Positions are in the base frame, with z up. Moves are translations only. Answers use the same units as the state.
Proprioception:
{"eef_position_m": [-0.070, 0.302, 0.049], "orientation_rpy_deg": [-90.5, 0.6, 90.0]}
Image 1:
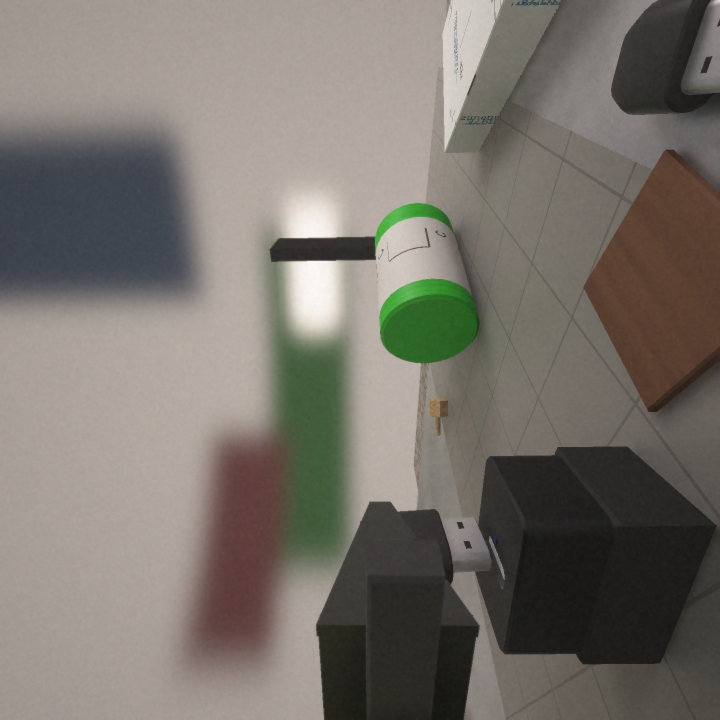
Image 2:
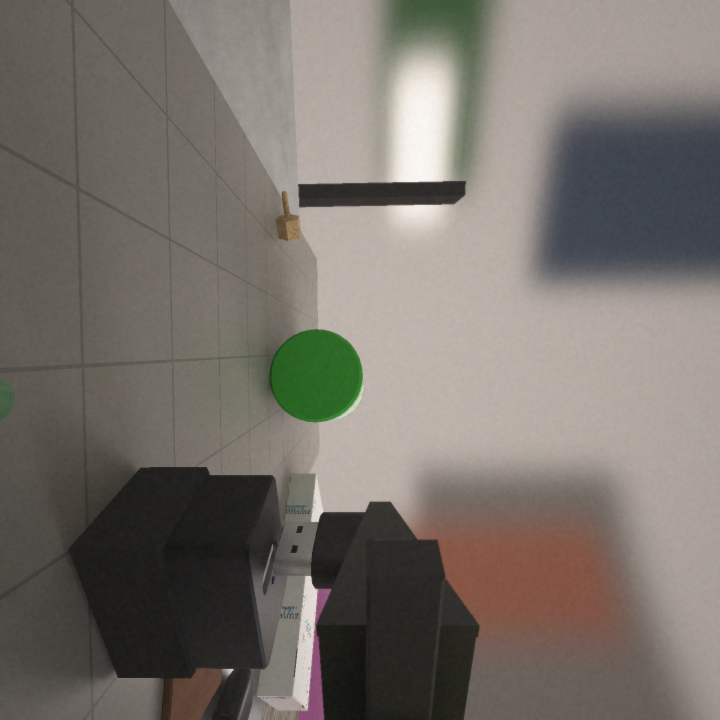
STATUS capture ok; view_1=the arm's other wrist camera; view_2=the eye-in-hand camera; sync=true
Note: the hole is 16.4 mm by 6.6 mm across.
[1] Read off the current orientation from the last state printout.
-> [-90.5, 0.6, 90.0]

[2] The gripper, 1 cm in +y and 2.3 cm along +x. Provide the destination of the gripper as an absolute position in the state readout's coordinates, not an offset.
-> [-0.047, 0.312, 0.049]

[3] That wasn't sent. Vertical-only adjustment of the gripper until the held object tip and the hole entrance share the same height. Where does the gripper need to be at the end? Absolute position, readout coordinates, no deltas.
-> [-0.070, 0.302, 0.047]
